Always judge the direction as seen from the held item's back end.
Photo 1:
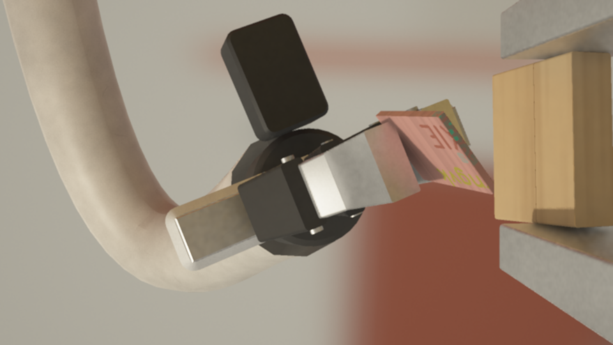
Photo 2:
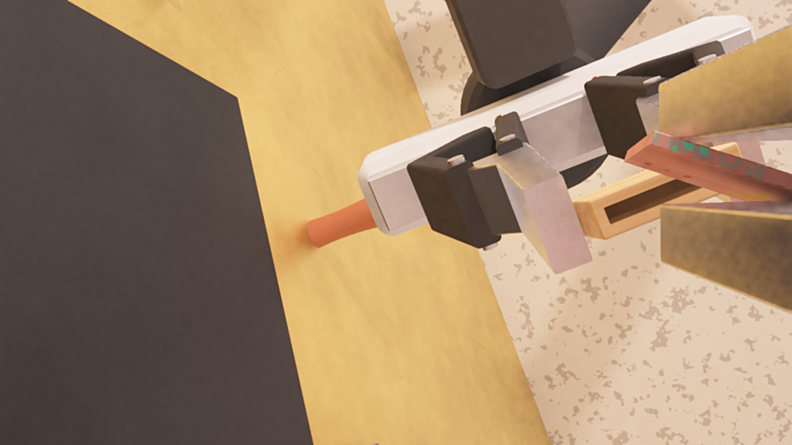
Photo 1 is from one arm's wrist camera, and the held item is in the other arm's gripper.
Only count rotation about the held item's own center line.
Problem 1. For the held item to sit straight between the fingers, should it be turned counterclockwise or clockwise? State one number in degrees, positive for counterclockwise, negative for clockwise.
20
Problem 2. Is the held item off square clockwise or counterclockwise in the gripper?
clockwise
